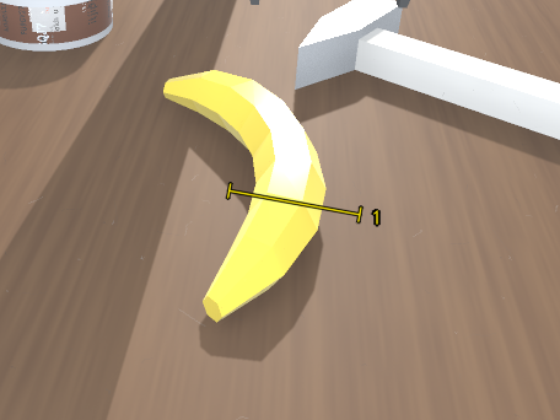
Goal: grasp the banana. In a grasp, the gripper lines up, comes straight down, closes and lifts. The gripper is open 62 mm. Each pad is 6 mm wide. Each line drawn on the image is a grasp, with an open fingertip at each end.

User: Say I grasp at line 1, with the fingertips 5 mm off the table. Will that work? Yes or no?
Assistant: Yes
